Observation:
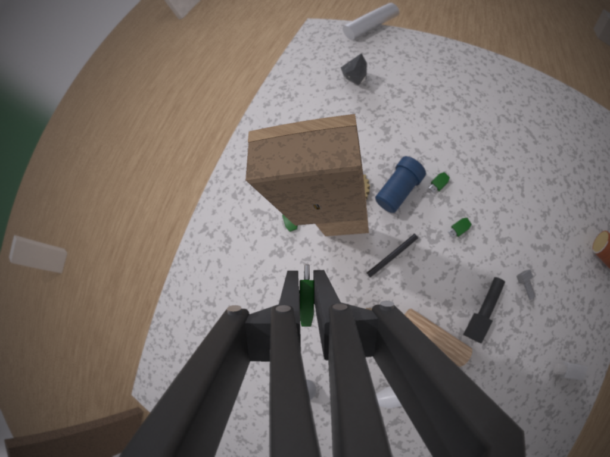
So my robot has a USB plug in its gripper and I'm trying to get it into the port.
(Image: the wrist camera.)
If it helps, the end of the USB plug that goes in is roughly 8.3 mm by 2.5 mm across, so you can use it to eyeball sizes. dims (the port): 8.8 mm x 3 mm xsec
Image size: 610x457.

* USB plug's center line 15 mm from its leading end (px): (306, 297)
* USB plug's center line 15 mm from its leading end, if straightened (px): (307, 297)
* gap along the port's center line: 31 mm
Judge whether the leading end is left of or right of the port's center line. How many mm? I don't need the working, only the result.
5 mm left
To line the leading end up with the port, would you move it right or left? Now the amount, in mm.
5 mm right
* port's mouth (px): (316, 206)
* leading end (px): (306, 265)
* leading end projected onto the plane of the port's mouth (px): (305, 202)
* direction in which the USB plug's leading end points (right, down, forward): [0.02, -0.98, 0.20]
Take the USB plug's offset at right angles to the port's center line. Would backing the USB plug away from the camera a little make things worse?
No
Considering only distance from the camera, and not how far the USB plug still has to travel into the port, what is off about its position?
It is too close to the camera
